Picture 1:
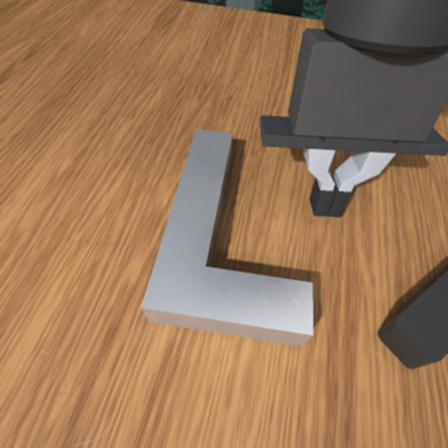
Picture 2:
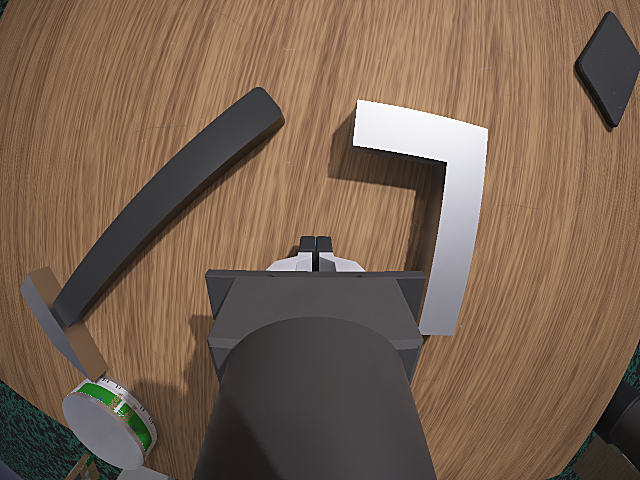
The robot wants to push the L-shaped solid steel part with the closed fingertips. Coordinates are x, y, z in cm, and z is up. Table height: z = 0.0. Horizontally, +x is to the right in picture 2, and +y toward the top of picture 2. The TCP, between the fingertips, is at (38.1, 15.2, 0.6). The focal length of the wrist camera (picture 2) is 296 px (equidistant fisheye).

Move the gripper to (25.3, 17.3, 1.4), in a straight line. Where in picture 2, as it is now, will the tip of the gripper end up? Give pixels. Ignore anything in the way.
(110, 219)

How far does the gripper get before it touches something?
About 7.7 cm

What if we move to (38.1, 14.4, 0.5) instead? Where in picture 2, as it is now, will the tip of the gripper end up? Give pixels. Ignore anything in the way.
(315, 265)

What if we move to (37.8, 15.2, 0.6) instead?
(311, 250)

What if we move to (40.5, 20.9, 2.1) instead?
(364, 143)
